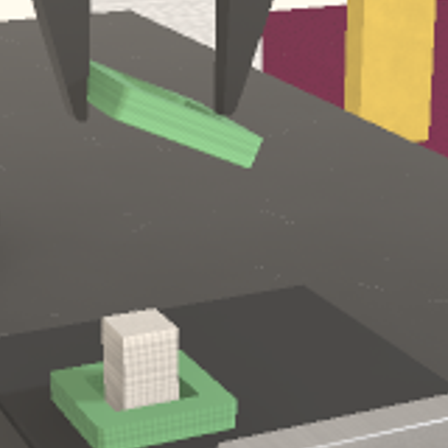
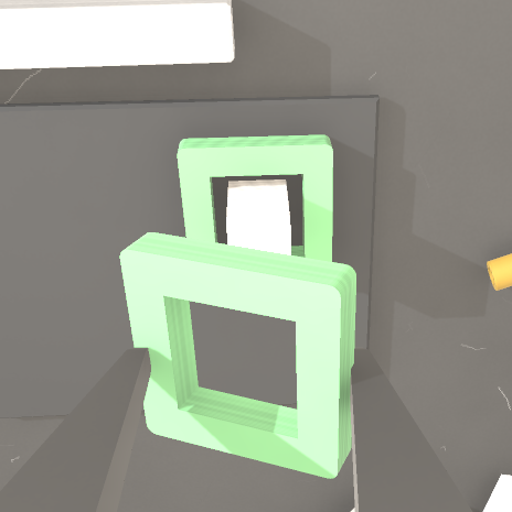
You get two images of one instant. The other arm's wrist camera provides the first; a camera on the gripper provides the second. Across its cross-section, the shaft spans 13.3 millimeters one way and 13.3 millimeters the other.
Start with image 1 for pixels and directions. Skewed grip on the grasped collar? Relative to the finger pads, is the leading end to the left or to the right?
left

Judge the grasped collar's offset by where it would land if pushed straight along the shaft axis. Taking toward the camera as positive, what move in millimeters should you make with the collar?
-5.7 mm

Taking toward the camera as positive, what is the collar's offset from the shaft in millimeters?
5.7 mm

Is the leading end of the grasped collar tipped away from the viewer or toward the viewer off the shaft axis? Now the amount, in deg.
toward, 9 degrees

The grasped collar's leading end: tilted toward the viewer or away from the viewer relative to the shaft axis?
toward

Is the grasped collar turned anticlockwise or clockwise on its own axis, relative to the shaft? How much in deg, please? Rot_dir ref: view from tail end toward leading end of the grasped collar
0 degrees
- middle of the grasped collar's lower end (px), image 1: (153, 125)
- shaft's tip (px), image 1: (139, 322)
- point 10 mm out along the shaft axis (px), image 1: (138, 281)
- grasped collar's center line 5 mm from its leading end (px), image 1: (162, 103)
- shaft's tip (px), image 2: (259, 250)
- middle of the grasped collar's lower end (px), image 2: (251, 346)
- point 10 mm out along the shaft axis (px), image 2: (260, 272)
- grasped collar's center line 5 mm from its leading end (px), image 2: (237, 362)
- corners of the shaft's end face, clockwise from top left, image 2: (226, 222), (290, 219), (291, 276), (230, 278)
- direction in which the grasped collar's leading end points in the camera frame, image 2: [0.36, -0.52, 0.77]
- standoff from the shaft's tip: 47.4 mm
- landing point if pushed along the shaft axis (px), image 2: (250, 220)
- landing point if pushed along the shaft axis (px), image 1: (157, 331)

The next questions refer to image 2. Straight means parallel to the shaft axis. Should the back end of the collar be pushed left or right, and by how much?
Right, 25°

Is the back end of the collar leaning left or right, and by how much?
Left, 25°
